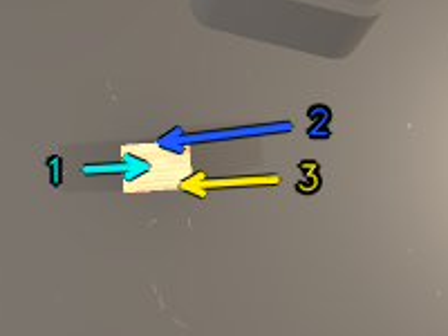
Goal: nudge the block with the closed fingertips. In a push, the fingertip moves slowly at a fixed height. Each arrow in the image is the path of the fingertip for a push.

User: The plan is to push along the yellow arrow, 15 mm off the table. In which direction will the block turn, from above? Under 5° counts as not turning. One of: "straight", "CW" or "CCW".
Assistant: CW

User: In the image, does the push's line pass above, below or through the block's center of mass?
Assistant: Below it

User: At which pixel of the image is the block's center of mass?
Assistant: (155, 166)
